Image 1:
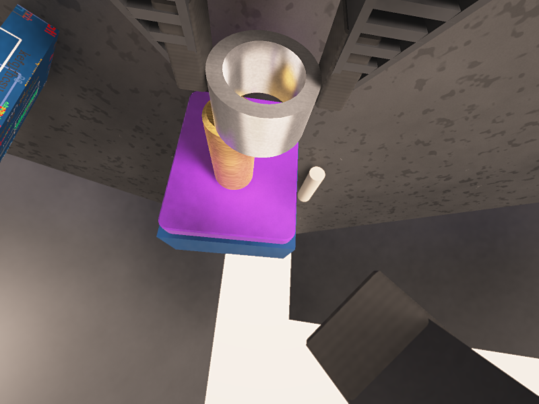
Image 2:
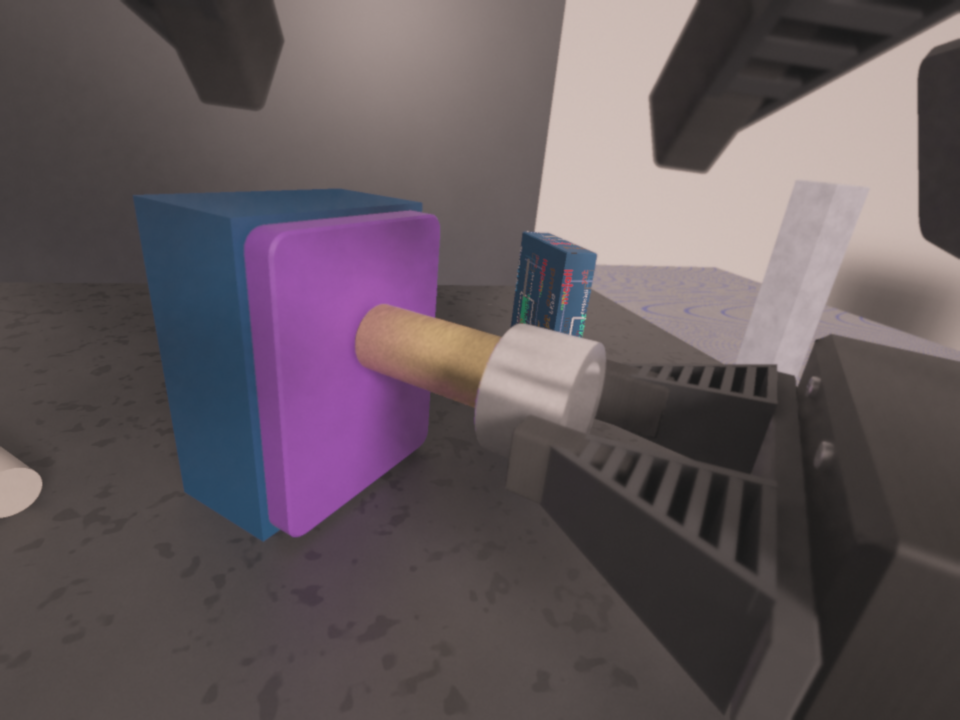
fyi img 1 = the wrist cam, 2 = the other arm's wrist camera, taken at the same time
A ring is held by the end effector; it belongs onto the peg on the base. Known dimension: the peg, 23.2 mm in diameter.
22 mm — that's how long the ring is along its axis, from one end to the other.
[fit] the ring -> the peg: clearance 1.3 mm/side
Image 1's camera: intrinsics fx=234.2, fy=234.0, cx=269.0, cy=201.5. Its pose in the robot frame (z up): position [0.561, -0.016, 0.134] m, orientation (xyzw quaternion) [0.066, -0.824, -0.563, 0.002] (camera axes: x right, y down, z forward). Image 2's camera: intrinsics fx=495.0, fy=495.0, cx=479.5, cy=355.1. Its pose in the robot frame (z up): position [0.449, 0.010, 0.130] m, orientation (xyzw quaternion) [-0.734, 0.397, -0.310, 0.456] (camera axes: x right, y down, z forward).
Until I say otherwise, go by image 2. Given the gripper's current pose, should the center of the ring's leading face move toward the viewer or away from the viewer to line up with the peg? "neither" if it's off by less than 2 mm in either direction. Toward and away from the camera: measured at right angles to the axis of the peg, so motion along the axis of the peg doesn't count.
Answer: Away
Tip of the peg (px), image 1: [230, 111]
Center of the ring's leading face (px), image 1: [259, 118]
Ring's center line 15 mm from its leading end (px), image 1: [263, 87]
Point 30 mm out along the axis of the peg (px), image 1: [225, 37]
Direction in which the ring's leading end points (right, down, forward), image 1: [-0.11, 0.34, 0.93]
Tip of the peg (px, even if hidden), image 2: [514, 380]
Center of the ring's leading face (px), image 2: [507, 386]
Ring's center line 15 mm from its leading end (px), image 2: [558, 402]
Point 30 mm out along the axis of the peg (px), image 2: [611, 412]
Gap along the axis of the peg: 3 mm
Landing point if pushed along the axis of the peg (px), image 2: [496, 383]
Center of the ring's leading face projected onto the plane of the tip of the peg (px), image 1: [259, 123]
